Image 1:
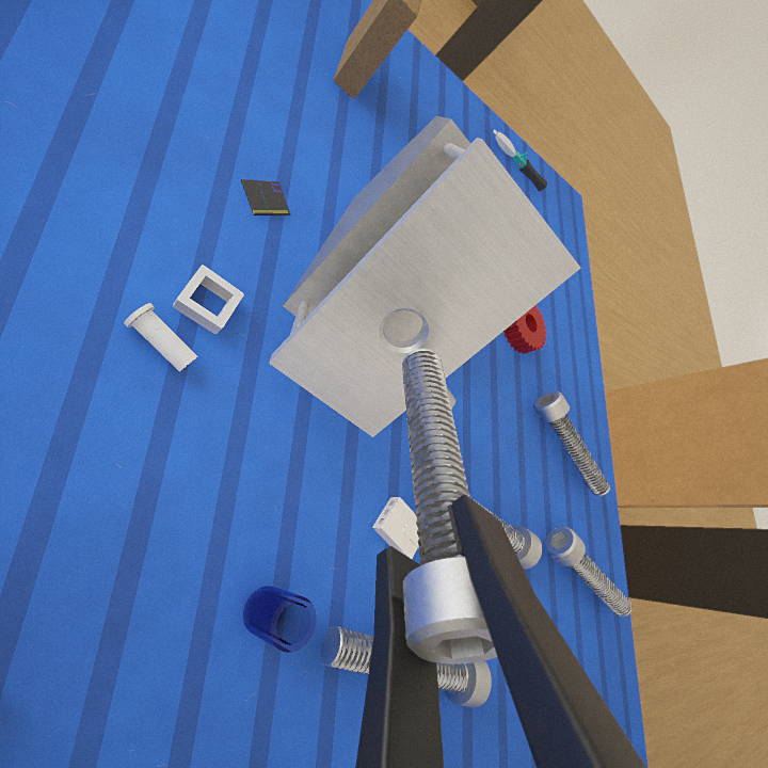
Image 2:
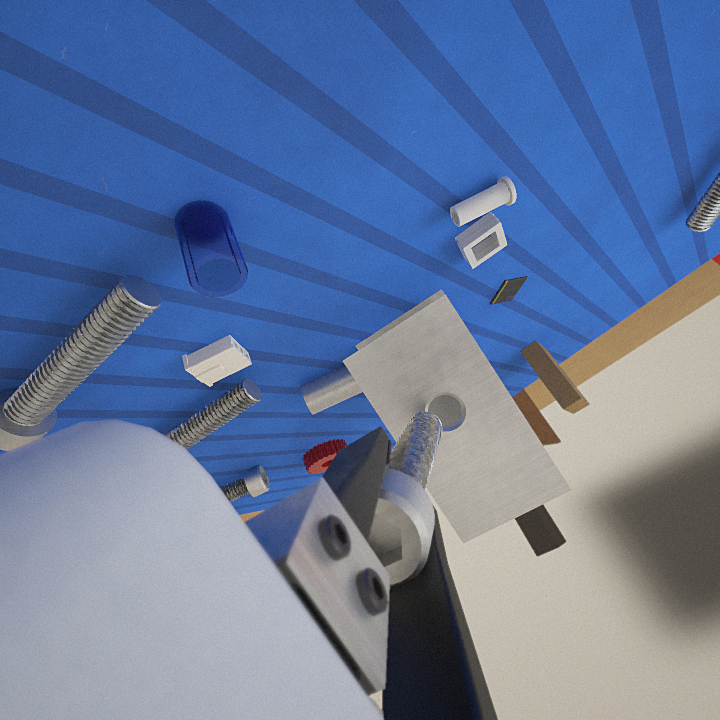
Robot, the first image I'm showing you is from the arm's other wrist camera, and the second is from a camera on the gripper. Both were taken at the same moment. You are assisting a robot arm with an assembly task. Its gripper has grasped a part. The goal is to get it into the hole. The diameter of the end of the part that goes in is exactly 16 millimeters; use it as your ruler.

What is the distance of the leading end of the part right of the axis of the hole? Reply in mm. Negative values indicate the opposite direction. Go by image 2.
-9.9
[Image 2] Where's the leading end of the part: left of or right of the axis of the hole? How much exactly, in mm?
9.9 mm left
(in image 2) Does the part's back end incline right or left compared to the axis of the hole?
left
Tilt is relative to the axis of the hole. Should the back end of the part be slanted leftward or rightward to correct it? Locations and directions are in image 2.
It should be slanted rightward.
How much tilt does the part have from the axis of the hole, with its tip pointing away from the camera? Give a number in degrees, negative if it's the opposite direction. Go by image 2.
3
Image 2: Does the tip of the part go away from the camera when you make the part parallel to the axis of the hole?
no
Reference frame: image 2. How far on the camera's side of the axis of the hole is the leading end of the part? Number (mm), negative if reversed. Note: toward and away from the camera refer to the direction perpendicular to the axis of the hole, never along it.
-3.3
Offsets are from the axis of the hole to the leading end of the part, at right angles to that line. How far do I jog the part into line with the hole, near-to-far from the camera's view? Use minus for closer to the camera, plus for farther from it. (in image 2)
-3.3 mm
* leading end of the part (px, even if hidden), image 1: [421, 363]
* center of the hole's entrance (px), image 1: [403, 331]
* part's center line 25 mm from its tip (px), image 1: [428, 407]
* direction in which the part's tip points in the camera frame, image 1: [-0.03, -0.66, 0.75]
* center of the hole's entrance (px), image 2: [445, 412]
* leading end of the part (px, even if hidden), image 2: [425, 427]
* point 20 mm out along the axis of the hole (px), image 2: [447, 424]
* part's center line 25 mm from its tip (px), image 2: [418, 443]
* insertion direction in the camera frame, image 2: [0.16, -0.15, 0.98]
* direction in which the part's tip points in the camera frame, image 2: [0.28, -0.11, 0.95]
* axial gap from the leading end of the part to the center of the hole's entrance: 11.4 mm
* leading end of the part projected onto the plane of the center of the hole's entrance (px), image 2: [425, 419]
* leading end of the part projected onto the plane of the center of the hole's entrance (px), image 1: [418, 349]
